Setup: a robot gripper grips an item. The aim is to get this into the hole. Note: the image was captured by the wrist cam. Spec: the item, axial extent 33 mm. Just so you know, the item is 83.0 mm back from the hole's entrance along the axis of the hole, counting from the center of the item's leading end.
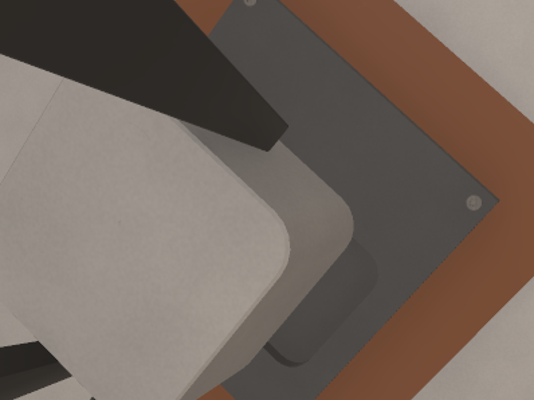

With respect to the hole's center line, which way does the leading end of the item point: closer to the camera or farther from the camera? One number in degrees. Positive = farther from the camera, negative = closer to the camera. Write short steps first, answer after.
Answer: Leading end at (215, 229)
30 mm back along its center line: (125, 248)
If it were straight, that would be at (128, 243)
The difference has a component of 4.7 px farther from the camera
At about 4.89 px/mm, that's 4.7 / 4.89 = 1.0 mm
Its back end leans asin(1.0 / 30) = 2° that way, so its leading end points closer to the camera
So: -2
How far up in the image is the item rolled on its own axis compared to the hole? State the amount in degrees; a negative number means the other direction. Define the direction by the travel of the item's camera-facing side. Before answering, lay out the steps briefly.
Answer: Across its leading end, its midline runs from (139, 156) to (294, 305)
Matched to the hole, that would run from (139, 155) to (294, 306)
So it's rolled about 1° up in the image
So: 1
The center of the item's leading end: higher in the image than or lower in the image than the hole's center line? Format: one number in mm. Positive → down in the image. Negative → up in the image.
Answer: -16.9
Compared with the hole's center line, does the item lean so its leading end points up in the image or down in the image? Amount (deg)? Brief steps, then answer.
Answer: Leading end at (215, 229)
30 mm back along its center line: (125, 248)
If it were straight, that would be at (128, 243)
The difference has a component of 4.1 px down in the image
At about 5.74 px/mm, that's 4.1 / 5.74 = 0.7 mm
Its back end leans asin(0.7 / 30) = 1° that way, so its leading end points up in the image
So: up, 1 degree
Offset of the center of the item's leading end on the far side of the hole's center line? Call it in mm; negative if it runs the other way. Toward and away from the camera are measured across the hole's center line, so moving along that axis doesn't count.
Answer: -24.9
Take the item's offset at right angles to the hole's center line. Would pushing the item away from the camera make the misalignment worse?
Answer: No
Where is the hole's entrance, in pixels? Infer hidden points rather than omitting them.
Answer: (285, 273)
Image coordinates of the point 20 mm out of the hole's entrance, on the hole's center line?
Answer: (261, 282)
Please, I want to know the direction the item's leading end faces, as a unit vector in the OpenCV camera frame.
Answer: [0.27, -0.14, 0.95]
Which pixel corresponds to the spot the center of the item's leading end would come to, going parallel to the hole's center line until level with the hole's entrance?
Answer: (335, 210)
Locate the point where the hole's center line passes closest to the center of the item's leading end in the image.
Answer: (144, 326)
